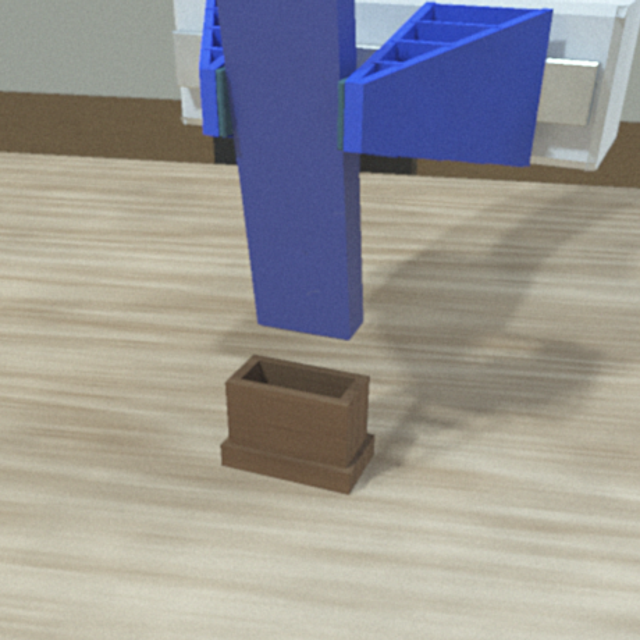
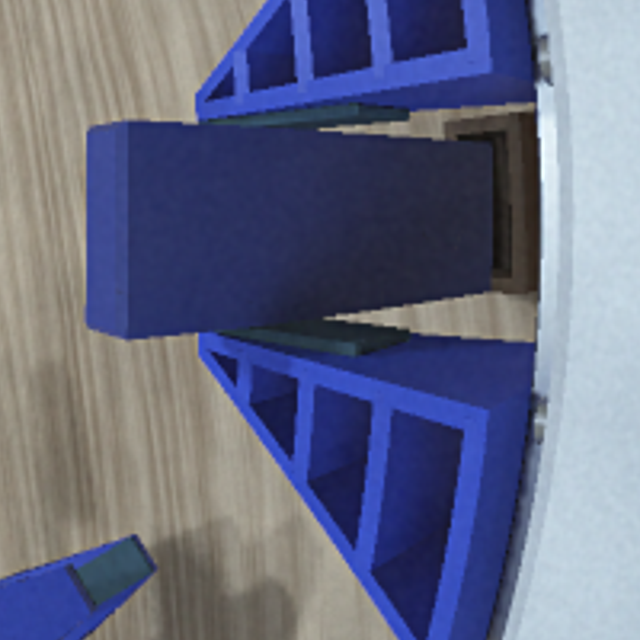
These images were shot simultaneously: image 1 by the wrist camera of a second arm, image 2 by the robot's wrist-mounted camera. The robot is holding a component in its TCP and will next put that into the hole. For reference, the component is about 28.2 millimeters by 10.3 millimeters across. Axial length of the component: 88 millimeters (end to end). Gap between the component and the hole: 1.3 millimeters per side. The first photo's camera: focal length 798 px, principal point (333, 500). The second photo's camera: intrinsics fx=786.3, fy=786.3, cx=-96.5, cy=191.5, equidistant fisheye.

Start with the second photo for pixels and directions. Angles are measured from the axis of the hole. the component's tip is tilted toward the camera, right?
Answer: yes
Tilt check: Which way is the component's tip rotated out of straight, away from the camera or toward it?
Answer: The tip is rotated 7° toward the camera.
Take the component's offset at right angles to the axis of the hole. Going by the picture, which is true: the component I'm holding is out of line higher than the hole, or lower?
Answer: lower
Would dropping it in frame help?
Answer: No
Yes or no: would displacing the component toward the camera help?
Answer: No
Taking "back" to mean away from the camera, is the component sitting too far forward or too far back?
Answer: too far forward
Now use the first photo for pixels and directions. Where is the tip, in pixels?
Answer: (310, 326)
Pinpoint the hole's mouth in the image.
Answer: (298, 378)
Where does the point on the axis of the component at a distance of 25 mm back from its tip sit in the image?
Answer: (304, 241)
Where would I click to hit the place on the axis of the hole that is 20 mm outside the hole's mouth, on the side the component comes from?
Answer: (297, 313)
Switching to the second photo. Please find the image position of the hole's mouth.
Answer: (485, 204)
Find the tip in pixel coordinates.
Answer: (475, 217)
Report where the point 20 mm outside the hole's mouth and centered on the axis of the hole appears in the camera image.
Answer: (444, 208)
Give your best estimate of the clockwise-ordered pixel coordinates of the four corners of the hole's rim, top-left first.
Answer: (456, 135), (506, 129), (512, 277), (462, 277)
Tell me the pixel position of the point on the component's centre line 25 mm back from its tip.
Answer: (401, 220)
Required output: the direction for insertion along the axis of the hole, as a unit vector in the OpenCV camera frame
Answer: [0.92, -0.02, 0.38]
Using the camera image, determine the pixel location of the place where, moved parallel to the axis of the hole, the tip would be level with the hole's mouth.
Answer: (503, 214)
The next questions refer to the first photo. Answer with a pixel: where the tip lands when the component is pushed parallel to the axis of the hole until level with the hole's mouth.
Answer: (310, 373)
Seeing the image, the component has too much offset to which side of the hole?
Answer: The right
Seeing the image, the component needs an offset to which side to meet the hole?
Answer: The left
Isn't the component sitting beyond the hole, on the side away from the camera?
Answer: Yes
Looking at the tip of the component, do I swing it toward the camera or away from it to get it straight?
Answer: Toward
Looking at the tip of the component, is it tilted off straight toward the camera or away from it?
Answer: Away
